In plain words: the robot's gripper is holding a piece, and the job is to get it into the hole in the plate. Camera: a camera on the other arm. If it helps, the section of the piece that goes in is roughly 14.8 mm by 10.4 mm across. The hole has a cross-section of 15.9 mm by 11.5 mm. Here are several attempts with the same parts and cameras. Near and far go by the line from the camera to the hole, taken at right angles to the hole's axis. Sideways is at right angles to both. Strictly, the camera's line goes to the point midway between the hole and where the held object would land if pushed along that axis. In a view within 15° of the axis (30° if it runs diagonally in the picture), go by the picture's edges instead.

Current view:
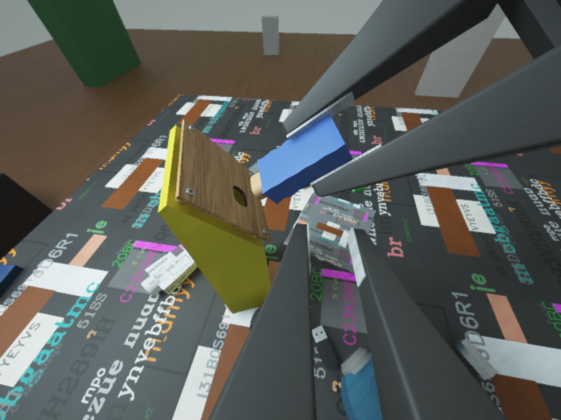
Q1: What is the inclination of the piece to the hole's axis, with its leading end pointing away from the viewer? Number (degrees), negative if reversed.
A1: 3
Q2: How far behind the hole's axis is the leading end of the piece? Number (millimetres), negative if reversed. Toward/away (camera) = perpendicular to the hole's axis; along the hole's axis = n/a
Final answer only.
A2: -16.4
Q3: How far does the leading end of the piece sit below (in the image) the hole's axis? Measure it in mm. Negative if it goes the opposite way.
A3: 2.2
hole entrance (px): [240, 196]
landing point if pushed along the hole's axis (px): [232, 206]

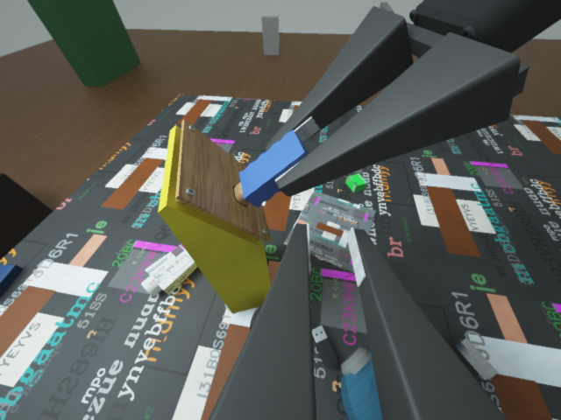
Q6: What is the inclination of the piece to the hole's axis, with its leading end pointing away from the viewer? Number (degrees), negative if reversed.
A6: 0
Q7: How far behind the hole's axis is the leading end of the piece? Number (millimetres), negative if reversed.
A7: -0.4
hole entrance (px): [240, 196]
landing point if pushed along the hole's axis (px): [240, 196]

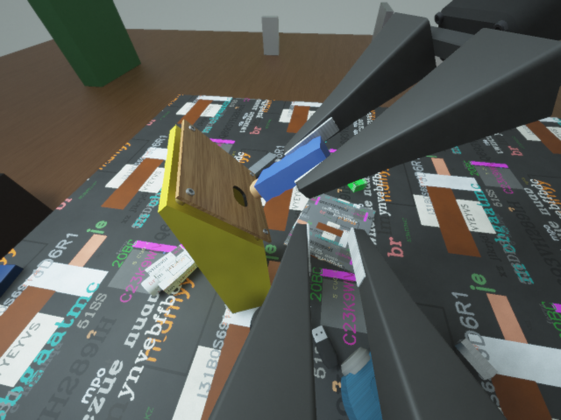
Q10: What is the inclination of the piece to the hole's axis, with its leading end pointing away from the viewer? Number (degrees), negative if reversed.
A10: 7
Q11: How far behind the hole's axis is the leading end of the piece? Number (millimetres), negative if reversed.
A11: 4.4
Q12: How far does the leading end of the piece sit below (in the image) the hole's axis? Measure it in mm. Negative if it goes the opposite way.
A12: 3.2
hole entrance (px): [240, 196]
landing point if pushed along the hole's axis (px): [245, 198]

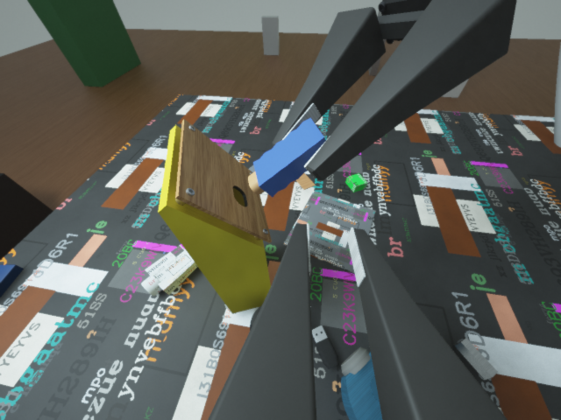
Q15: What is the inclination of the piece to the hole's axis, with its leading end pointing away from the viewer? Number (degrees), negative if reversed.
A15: -1
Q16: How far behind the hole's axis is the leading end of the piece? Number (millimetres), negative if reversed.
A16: 0.1
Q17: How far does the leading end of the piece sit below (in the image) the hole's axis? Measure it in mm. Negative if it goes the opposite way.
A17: 0.1
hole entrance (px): [240, 196]
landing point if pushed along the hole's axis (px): [240, 196]

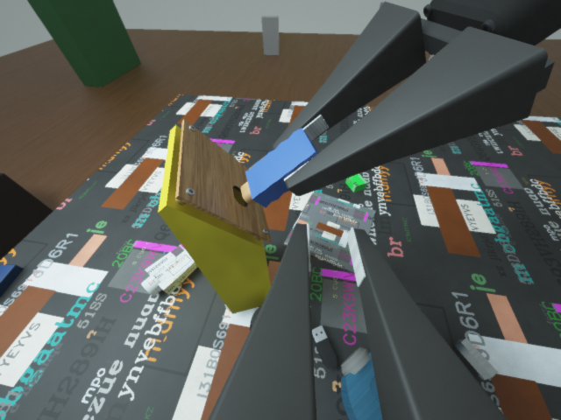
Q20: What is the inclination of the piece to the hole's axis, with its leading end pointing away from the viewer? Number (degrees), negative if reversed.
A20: 0
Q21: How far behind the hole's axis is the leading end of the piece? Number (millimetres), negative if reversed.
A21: -2.2
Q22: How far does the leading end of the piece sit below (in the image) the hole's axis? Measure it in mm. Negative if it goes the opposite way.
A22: 2.4
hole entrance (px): [240, 196]
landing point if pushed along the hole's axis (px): [241, 200]

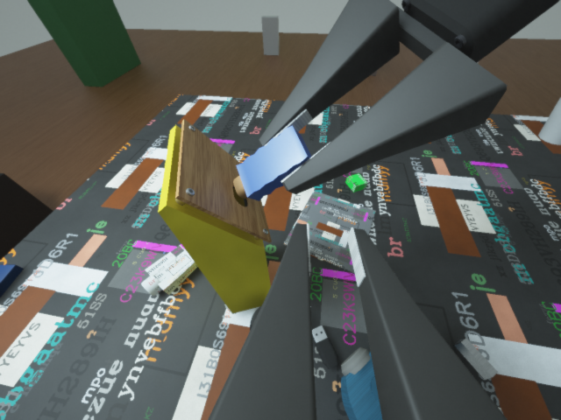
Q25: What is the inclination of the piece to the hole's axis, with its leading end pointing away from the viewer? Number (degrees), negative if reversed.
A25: 3
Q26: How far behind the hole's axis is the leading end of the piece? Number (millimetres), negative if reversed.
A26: 4.6
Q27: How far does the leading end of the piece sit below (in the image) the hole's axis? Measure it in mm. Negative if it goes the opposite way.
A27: -3.8
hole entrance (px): [240, 196]
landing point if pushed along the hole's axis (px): [239, 189]

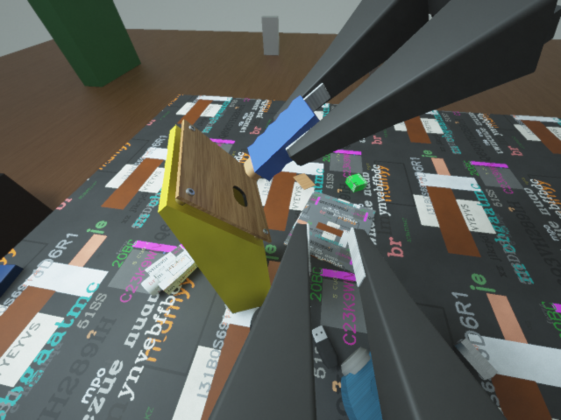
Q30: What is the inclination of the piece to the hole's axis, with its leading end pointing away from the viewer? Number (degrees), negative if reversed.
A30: 3
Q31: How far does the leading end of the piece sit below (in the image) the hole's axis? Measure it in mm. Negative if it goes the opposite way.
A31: -8.0
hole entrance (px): [240, 196]
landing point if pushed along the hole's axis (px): [234, 185]

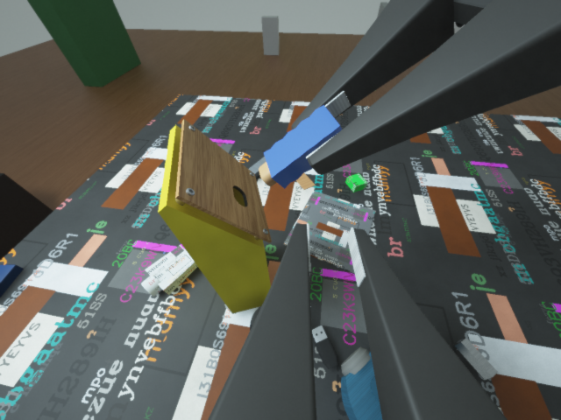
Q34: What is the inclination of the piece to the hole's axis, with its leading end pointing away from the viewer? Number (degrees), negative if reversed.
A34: 0
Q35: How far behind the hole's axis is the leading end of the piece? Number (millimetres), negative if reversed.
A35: 0.0
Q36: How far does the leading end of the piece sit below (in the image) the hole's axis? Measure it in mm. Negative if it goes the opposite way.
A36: 0.0
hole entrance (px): [240, 196]
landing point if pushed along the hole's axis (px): [240, 196]
